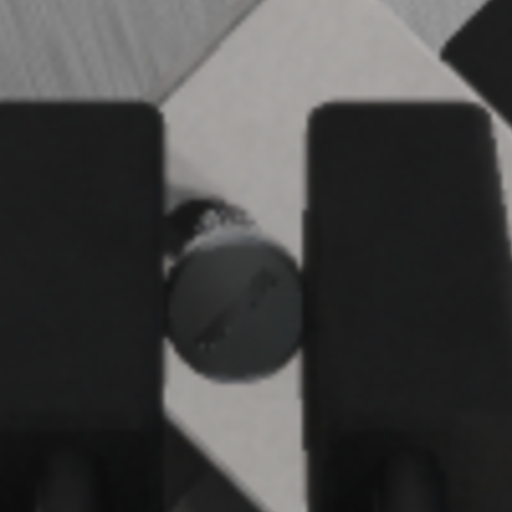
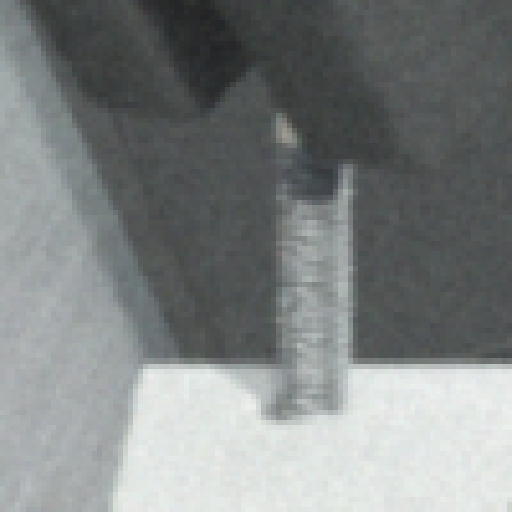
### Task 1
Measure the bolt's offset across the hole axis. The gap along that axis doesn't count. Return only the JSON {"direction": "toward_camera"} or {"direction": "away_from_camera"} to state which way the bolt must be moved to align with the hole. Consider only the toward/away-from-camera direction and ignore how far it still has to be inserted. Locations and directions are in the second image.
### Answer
{"direction": "away_from_camera"}

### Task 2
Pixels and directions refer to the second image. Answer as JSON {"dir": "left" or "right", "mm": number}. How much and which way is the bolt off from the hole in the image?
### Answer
{"dir": "right", "mm": 1.4}

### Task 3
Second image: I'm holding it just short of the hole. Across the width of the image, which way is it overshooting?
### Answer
To the right.

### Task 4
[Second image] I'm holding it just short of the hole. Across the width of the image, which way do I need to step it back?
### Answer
To the left.
